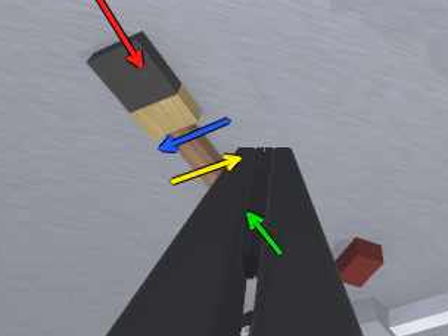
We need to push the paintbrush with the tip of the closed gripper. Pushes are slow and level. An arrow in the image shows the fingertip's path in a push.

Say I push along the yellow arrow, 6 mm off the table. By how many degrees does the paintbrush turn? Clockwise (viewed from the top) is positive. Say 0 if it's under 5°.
-25
